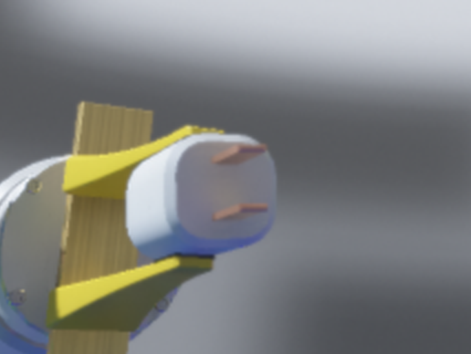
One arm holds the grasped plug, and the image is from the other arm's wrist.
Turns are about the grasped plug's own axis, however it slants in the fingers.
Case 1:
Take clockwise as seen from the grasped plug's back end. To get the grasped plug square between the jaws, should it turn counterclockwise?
yes
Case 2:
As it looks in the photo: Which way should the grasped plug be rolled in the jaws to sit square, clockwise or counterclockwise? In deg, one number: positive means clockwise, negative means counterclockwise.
6
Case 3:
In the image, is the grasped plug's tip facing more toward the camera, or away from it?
toward
